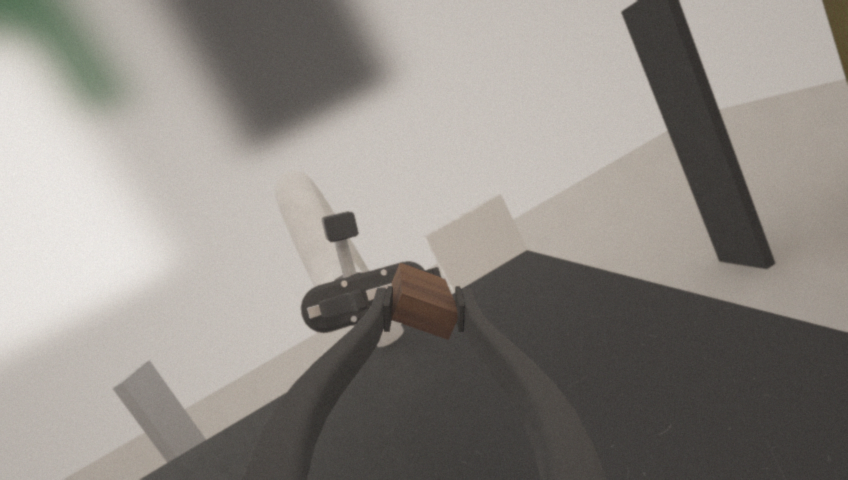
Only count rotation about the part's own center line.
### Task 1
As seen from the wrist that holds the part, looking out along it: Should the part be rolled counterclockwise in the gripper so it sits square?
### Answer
yes
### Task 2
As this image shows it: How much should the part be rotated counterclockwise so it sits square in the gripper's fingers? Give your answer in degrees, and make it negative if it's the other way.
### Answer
21.9
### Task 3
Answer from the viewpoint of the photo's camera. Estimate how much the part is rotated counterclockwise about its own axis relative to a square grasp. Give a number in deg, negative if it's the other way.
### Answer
-21.9
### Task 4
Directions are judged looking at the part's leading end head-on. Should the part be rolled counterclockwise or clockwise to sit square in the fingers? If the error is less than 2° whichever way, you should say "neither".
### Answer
clockwise
